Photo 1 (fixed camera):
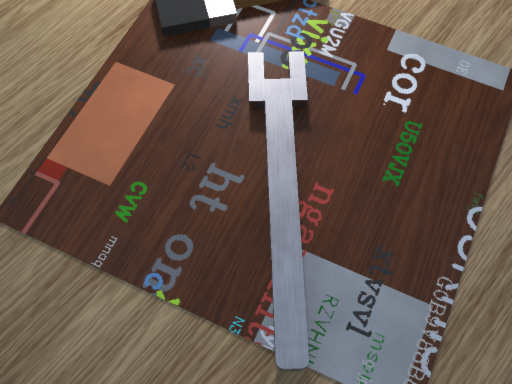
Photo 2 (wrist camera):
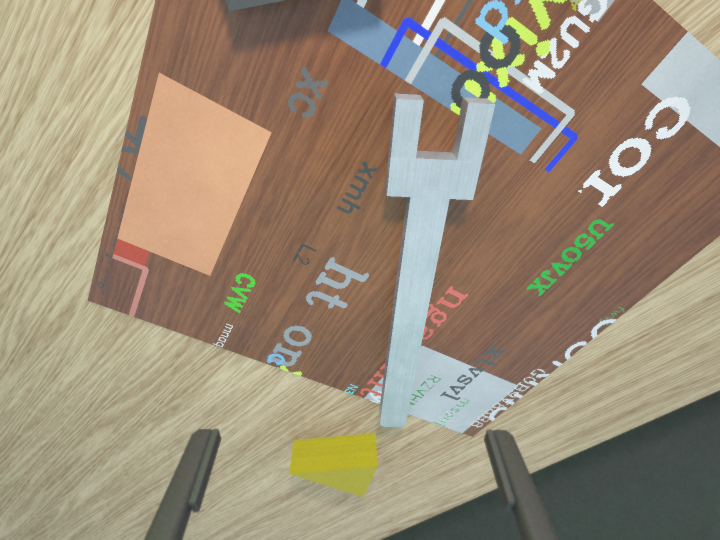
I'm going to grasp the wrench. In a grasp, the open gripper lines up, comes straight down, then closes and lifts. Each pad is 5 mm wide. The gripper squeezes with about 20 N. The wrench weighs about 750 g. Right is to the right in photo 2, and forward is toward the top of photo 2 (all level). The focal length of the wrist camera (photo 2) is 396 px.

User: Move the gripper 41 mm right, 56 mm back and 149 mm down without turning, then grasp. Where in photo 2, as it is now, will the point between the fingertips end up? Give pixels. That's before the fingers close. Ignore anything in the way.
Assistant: (414, 285)

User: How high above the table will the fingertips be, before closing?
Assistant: 6 mm

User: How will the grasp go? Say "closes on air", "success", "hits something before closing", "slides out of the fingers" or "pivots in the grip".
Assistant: success

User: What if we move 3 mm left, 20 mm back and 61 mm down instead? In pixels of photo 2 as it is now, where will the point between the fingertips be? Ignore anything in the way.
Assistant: (346, 339)

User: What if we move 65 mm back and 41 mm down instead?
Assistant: (355, 436)

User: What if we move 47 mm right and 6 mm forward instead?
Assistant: (512, 419)

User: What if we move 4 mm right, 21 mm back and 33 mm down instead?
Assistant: (364, 389)

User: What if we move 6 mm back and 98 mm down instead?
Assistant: (354, 267)

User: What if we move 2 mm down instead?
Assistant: (354, 427)

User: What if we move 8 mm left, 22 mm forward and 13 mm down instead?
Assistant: (325, 350)

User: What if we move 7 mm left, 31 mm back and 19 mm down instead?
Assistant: (335, 436)
